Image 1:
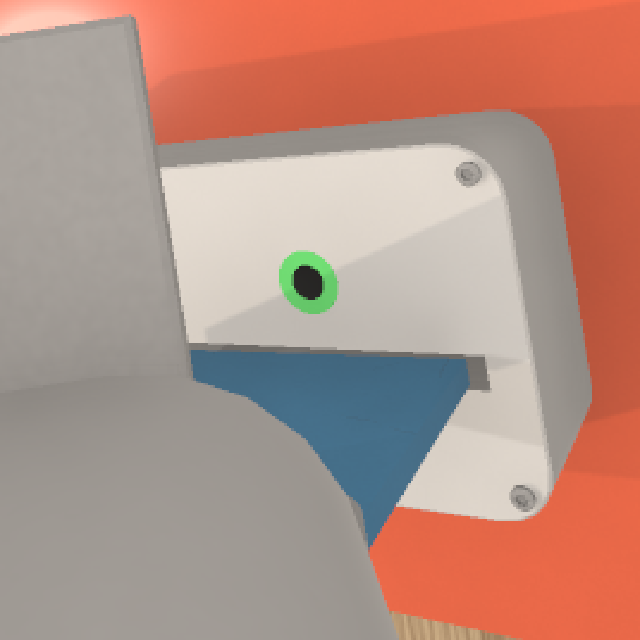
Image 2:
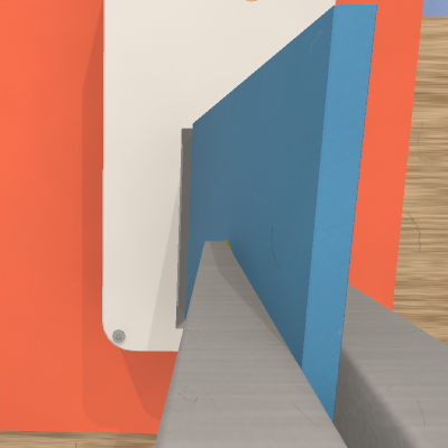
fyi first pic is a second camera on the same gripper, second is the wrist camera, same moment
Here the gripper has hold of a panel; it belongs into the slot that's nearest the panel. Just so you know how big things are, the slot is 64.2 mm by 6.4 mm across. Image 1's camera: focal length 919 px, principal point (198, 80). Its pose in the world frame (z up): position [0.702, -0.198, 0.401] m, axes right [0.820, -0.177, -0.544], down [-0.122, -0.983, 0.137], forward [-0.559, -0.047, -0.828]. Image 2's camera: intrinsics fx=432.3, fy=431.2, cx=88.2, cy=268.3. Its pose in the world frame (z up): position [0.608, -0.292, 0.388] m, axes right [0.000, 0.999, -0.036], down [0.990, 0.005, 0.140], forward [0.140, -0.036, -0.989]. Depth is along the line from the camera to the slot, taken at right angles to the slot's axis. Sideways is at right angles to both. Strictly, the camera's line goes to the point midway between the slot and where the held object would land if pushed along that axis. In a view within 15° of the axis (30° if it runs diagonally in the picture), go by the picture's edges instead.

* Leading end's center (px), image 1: (305, 364)
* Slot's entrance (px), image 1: (322, 364)
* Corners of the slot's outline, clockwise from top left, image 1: (184, 342), (484, 356), (490, 391), (190, 371)
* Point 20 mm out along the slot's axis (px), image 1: (273, 408)
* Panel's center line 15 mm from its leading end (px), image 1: (270, 399)
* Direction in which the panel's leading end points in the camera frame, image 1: [0.51, -0.15, 0.85]
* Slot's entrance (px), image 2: (188, 231)
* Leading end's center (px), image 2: (196, 228)
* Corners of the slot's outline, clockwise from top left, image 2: (181, 128), (202, 128), (195, 328), (175, 328)
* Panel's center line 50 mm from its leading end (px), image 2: (245, 248)
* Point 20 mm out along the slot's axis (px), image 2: (202, 235)
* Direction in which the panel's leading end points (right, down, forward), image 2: [0.05, -0.17, 0.98]
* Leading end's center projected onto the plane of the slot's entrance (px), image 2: (193, 227)
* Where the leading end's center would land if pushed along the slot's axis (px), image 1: (314, 356)
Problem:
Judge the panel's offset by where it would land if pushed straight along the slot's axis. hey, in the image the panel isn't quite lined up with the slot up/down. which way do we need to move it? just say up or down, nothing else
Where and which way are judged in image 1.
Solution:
down
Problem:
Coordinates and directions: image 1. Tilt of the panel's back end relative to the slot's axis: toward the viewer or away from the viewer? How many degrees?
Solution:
Toward, 1.1°
